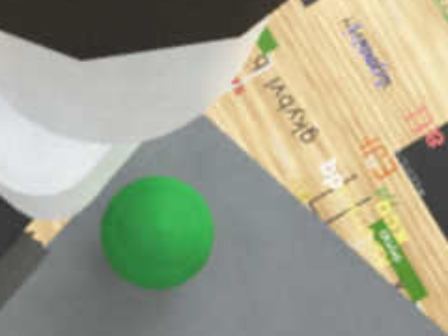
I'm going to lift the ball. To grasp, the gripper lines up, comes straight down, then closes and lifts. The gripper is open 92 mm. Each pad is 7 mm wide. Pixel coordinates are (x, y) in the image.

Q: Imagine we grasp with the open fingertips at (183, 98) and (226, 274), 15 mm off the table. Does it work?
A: No
